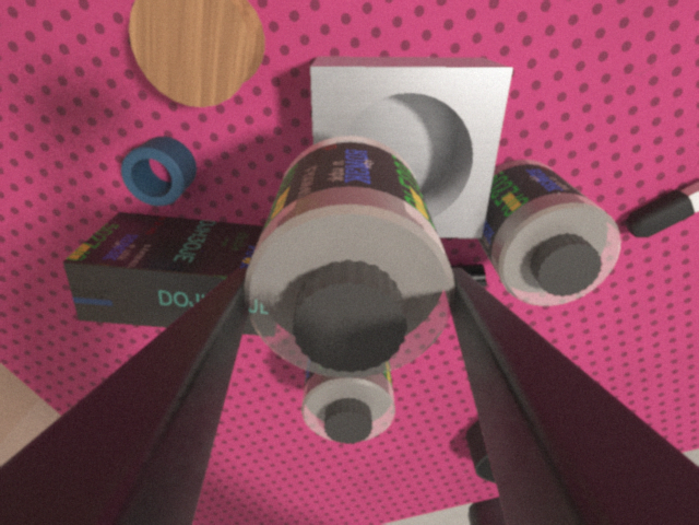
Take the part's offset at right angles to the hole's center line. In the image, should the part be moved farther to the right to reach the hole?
Yes
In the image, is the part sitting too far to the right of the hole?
No
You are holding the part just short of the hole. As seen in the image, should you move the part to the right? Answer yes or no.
Yes
